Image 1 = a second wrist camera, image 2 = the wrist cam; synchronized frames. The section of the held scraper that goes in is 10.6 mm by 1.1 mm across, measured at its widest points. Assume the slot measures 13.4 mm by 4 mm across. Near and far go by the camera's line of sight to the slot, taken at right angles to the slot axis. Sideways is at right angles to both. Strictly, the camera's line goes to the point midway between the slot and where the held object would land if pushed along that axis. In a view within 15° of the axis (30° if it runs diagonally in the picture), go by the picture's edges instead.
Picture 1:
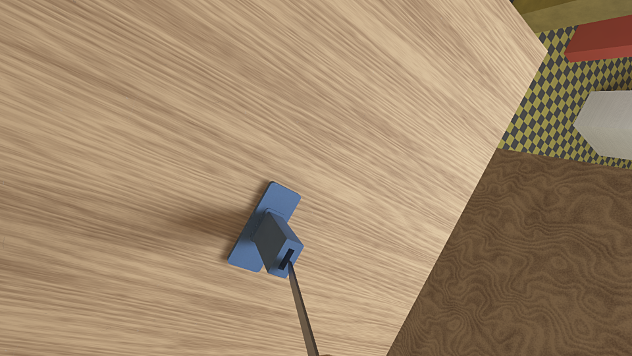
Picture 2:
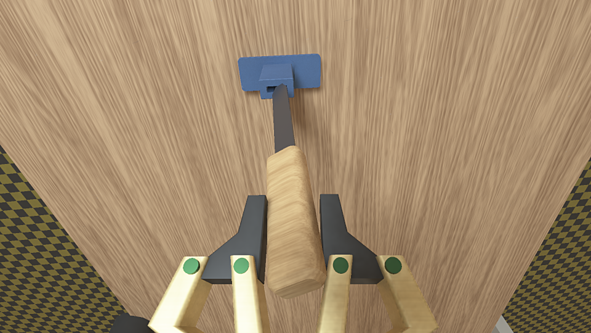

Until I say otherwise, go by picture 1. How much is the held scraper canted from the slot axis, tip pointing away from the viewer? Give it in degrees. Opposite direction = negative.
6
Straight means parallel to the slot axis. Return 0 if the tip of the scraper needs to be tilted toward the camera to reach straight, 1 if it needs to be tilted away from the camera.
0
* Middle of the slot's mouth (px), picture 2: (276, 89)
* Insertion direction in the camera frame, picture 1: [-0.39, -0.23, 0.89]
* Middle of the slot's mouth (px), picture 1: (286, 259)
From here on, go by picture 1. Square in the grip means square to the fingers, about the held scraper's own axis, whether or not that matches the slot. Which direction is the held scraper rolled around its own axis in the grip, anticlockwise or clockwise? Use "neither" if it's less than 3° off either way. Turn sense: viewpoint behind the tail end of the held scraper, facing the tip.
Anticlockwise
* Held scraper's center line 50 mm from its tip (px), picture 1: (304, 324)
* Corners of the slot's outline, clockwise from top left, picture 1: (289, 248), (294, 250), (283, 270), (277, 268)
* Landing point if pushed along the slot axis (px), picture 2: (279, 85)
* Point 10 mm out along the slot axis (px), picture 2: (276, 93)
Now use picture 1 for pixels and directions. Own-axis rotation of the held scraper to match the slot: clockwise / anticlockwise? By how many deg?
Clockwise, 29°
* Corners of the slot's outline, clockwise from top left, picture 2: (266, 86), (286, 85), (287, 91), (266, 92)
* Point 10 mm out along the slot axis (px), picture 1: (291, 268)
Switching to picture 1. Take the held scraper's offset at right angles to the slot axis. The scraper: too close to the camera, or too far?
Too far
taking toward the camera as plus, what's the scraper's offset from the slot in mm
-3 mm
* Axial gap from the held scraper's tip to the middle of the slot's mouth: 1 mm
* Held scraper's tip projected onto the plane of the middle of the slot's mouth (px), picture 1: (288, 263)
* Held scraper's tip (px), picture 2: (279, 85)
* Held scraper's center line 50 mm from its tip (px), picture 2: (283, 128)
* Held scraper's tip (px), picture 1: (288, 263)
